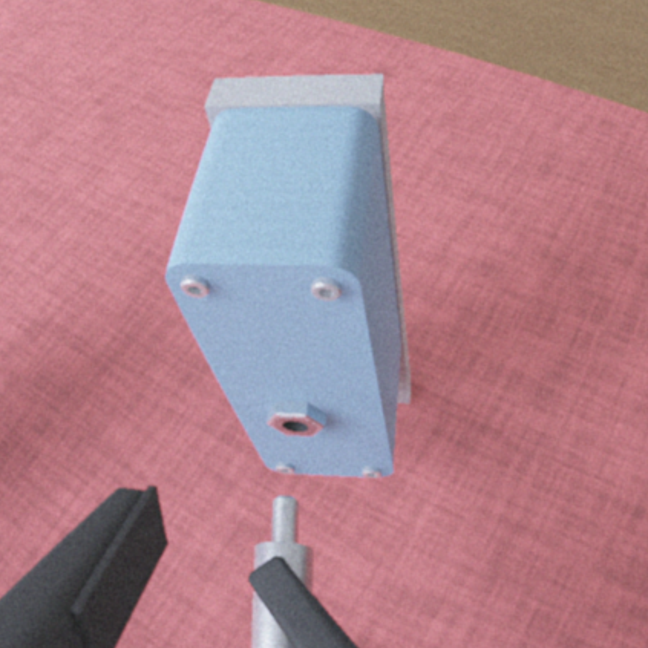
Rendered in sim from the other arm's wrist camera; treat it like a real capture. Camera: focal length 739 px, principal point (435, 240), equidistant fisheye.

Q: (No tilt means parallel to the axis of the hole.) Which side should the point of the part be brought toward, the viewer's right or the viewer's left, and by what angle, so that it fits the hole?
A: The viewer's right, 4°
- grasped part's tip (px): (286, 498)
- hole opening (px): (295, 426)
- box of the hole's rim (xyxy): [281, 420, 309, 432]
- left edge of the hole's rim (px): (281, 424)
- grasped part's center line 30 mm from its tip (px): (282, 640)
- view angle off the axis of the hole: 66°
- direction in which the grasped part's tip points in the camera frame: [-0.04, -0.80, 0.60]
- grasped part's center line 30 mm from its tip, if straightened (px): (271, 638)
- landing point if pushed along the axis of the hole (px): (295, 426)
